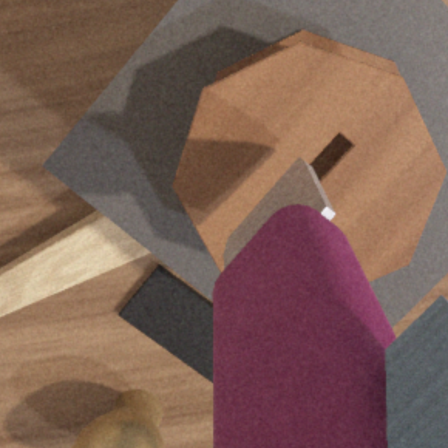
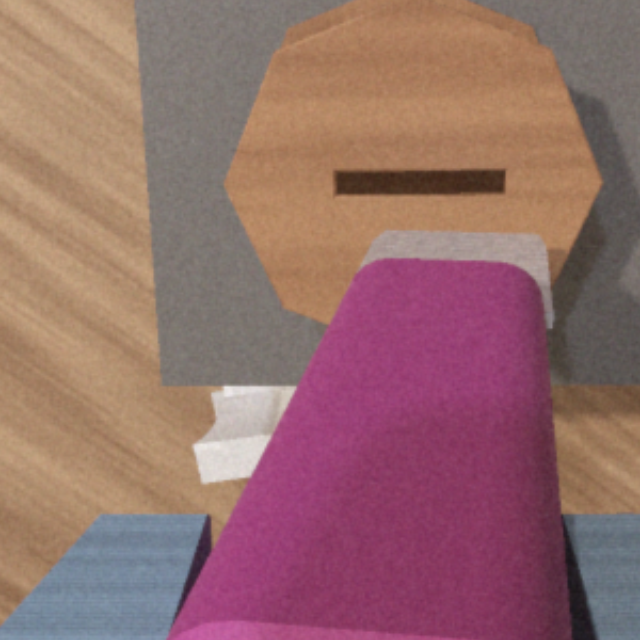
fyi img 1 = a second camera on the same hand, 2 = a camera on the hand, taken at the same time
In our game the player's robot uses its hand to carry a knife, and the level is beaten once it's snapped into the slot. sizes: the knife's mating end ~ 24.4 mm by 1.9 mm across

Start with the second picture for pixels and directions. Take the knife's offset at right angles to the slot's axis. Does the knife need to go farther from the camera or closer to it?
Closer to the camera, by 6.2 mm.
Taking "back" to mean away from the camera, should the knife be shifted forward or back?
forward
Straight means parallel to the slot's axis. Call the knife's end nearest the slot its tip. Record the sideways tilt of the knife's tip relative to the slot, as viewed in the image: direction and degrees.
Right, 5.9°
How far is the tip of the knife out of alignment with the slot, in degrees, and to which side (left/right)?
5.9 degrees, right
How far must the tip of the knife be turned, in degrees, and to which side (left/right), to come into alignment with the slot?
5.9 degrees, left
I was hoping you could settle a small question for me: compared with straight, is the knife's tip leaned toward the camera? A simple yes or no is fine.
No
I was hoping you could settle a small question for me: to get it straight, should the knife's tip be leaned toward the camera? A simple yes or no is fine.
Yes
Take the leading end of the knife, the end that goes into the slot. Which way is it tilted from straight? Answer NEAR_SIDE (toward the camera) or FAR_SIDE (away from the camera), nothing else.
FAR_SIDE
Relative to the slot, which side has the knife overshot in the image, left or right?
Right
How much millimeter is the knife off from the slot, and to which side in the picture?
5.0 mm to the right
